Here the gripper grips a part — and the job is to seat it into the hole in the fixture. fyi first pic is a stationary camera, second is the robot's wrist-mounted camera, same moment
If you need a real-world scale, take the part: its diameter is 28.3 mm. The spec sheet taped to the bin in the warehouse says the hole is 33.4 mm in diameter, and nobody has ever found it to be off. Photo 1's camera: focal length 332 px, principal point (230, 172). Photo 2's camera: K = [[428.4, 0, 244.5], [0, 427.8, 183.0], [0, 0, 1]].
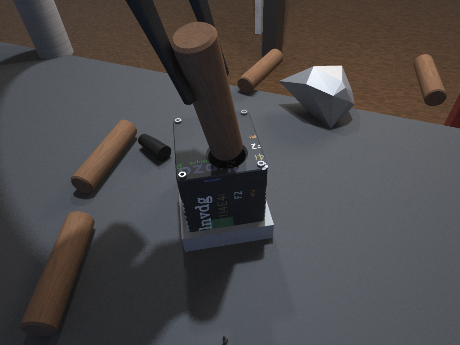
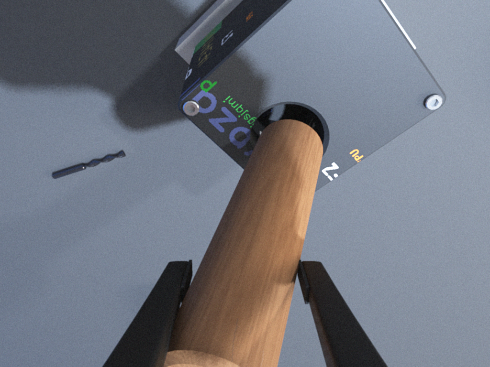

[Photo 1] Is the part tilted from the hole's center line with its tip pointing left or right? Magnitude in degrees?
8° right

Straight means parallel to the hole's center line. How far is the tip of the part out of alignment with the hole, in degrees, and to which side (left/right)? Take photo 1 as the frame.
8 degrees, right

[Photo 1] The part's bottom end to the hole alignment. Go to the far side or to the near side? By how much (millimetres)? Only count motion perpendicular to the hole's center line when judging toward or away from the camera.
0.8 mm to the near side

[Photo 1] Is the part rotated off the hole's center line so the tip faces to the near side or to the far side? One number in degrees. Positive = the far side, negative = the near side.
12

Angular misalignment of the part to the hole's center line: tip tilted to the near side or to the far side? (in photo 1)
Far side
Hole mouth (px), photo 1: (226, 153)
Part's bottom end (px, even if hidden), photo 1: (227, 148)
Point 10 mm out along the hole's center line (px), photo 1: (226, 145)
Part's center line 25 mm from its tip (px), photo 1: (221, 130)
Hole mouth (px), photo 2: (287, 140)
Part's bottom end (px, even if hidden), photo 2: (290, 146)
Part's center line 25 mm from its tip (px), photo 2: (279, 178)
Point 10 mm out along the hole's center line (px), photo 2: (289, 151)
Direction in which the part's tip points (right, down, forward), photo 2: [0.25, -0.57, 0.78]
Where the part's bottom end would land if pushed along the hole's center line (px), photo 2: (289, 140)
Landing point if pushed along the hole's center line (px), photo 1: (227, 153)
